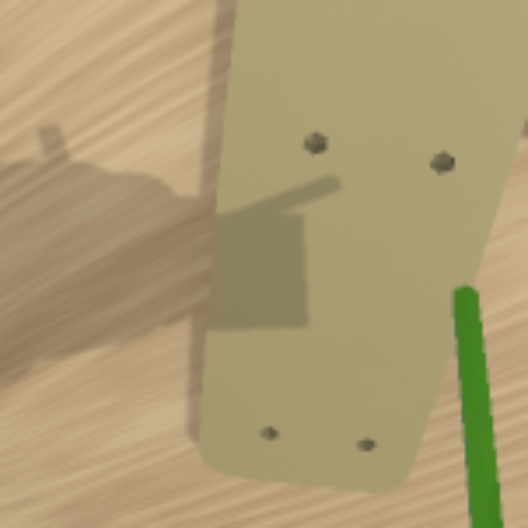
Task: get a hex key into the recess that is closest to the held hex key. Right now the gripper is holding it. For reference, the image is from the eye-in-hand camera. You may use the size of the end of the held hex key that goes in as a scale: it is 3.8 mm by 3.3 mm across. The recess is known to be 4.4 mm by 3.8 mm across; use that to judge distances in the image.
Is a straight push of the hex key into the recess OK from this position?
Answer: Not yet. Tilt the hex key's rear end 6° towards the camera, pivoting on its leading end. Roll it 10° clockwise, as seen from its rear end. Then guide it straight in.
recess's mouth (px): [442, 163]
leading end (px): [464, 293]
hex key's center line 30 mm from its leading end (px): [483, 485]
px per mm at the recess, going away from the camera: 5.2
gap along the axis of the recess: 35.0 mm
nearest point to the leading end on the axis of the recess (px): [463, 293]
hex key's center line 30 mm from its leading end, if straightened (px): [489, 467]
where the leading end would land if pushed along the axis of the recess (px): [443, 163]
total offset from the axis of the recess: 0.2 mm
